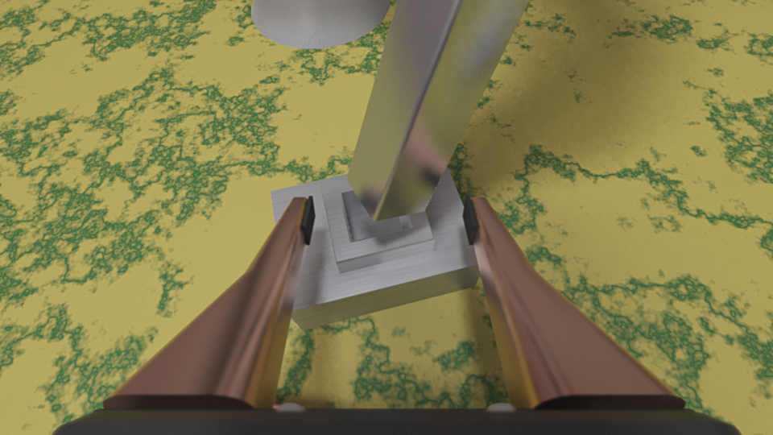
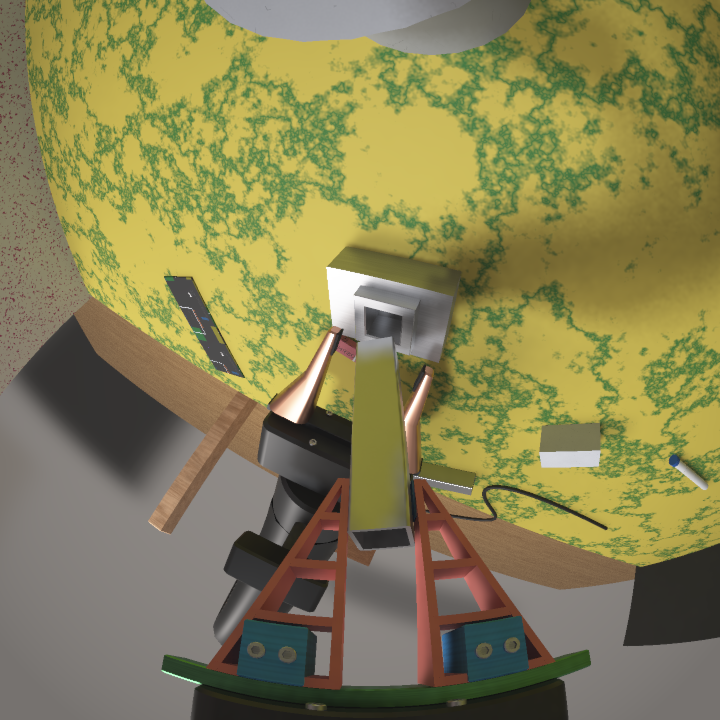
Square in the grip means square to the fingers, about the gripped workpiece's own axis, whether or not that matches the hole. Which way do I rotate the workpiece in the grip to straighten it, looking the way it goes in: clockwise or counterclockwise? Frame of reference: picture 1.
clockwise
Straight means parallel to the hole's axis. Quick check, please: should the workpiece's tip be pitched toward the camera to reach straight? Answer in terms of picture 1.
No
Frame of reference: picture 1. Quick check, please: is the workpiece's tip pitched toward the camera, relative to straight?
Yes
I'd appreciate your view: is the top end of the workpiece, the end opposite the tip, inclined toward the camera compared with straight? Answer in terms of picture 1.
No
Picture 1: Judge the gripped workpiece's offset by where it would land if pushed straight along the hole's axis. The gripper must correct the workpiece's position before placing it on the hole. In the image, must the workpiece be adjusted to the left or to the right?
To the left
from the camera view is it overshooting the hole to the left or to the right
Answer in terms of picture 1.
to the right
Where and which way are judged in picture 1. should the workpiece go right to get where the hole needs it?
no
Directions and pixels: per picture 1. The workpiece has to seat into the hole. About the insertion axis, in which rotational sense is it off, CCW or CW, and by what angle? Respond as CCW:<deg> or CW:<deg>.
CCW:13.5
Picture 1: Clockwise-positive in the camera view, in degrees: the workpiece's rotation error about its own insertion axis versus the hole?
-13.5°
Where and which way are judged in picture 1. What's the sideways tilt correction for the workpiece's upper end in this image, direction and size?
Left, 19.6°
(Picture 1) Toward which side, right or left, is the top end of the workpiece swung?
right
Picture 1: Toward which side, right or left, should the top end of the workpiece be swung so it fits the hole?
left
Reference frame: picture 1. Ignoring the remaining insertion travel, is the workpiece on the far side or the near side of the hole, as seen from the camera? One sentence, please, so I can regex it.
It is on the near side.
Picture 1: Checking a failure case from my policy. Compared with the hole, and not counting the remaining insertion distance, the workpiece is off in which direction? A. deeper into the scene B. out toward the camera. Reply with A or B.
B
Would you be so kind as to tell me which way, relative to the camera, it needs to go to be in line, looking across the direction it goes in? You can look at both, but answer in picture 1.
Away from the camera
